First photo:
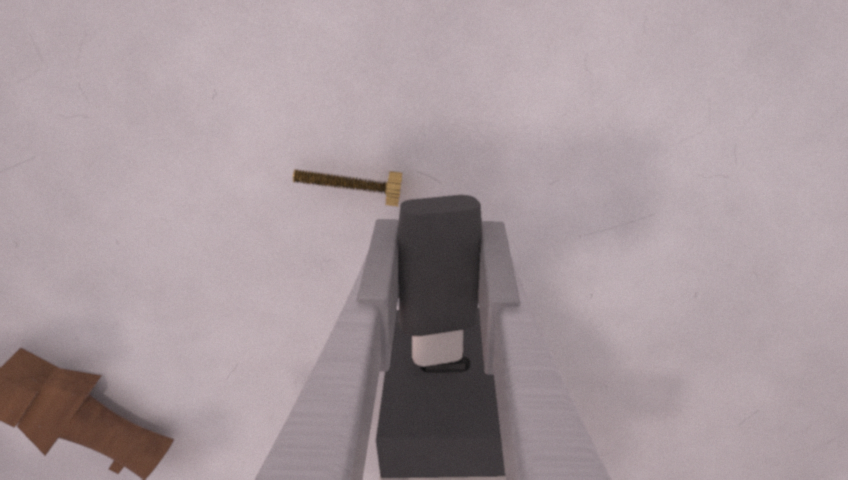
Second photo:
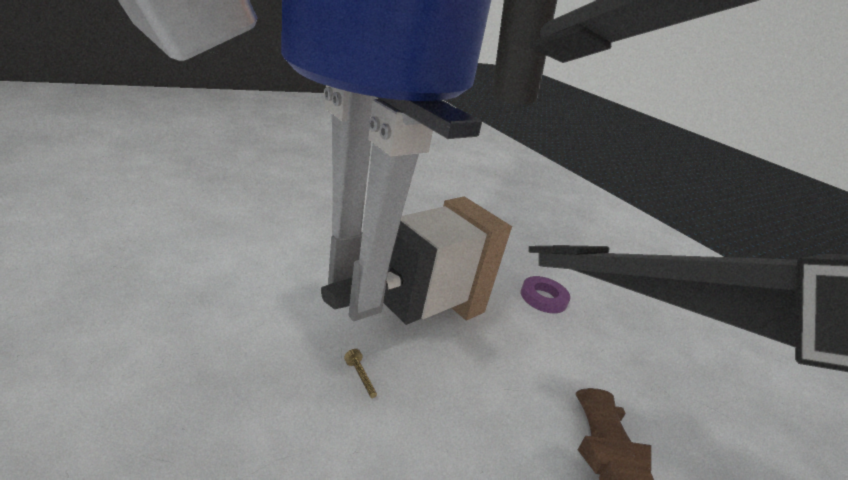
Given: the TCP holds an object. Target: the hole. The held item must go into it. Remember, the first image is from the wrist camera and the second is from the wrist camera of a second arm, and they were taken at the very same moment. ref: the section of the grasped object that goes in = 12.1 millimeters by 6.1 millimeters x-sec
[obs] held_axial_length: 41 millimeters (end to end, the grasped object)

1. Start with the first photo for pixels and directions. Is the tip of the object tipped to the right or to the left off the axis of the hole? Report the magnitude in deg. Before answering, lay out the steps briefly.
Tip at (437, 356)
30 mm back along its center line: (439, 248)
If it were straight, that would be at (430, 249)
The difference has a component of 9.2 px to the right
At about 4.48 px/mm, that's 9.2 / 4.48 = 2.1 mm
Its tail end leans asin(2.1 / 30) = 4° that way, so its tip points to the left
=> 4 degrees left
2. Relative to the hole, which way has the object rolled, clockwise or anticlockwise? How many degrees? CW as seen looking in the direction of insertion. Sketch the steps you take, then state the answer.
Across its tip, its midline runs from (413, 360) to (460, 352)
Matched to the hole, that would run from (412, 356) to (462, 357)
So it's rolled about 17° anticlockwise
=> 17 degrees anticlockwise
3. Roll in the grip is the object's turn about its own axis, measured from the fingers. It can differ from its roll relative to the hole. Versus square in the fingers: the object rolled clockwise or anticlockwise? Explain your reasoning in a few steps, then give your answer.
Across its tip, its midline runs from (413, 360) to (460, 352)
Square in the fingers, that would run from (412, 356) to (462, 357)
So it's rolled about 17° anticlockwise
=> Anticlockwise
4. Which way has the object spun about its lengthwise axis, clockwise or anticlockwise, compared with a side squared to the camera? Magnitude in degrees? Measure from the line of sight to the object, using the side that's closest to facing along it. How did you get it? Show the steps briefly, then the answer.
Across its tip, its midline runs from (413, 360) to (460, 352)
Square to the camera, that would run from (412, 356) to (462, 357)
So it's rolled about 17° anticlockwise
=> 17 degrees anticlockwise
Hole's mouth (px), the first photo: (445, 364)
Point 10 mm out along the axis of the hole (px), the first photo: (443, 331)
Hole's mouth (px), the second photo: (396, 276)
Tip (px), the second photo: (394, 278)
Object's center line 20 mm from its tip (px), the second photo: (363, 287)
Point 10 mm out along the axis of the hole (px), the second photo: (382, 280)
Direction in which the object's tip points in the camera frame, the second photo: [0.80, -0.19, 0.57]
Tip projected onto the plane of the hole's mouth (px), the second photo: (398, 277)
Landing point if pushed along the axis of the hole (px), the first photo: (437, 364)
